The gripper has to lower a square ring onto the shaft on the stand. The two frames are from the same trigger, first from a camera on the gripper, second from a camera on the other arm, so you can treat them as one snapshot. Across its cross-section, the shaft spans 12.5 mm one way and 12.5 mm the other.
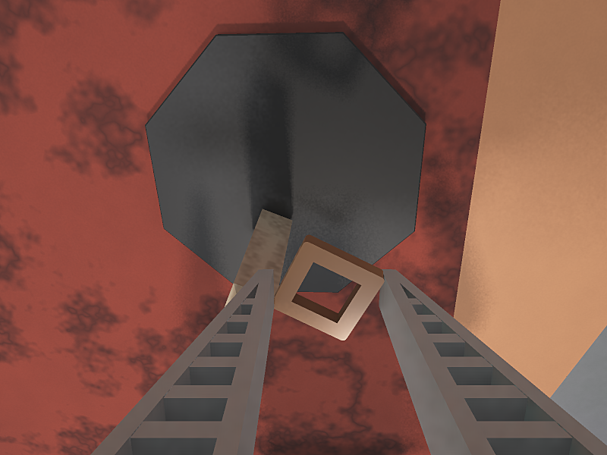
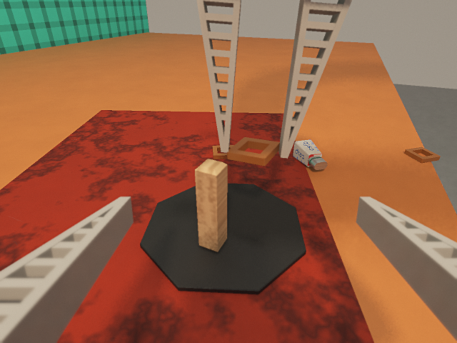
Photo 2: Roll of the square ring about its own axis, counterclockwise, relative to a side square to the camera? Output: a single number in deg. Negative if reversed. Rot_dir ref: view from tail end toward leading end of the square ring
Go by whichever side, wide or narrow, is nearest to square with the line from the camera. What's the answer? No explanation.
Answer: -25.1
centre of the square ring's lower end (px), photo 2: (253, 154)
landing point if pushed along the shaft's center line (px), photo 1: (327, 282)
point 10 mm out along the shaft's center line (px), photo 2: (210, 146)
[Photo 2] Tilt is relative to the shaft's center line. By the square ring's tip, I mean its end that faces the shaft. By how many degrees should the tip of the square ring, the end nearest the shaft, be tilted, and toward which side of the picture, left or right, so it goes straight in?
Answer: 4.0° to the left
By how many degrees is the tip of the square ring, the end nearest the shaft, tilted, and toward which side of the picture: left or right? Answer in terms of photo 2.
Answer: 4.0° to the right
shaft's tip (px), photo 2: (211, 163)
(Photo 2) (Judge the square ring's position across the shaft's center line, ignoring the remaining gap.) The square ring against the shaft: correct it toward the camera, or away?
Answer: toward the camera
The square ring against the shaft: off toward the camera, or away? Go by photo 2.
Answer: away
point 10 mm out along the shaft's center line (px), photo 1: (239, 336)
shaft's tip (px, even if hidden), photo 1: (246, 312)
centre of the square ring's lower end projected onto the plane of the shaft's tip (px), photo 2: (253, 156)
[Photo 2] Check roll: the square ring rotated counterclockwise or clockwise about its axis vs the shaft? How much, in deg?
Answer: clockwise, 3.5°
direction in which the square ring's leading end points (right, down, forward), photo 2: [0.06, 0.88, 0.46]
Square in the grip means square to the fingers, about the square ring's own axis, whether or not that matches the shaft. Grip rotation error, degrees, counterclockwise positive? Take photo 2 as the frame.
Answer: -25.1°
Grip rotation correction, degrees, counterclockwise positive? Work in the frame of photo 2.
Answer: +25.1°
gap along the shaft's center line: 1.0 mm
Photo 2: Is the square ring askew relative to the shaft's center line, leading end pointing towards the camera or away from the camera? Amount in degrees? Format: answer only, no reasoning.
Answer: towards, 1.9°
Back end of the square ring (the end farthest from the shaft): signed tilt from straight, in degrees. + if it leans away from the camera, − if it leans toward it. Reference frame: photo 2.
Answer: 1.9°
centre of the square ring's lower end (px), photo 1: (327, 284)
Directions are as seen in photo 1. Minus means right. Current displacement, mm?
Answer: -20.1 mm
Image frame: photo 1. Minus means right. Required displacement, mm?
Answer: 20.1 mm
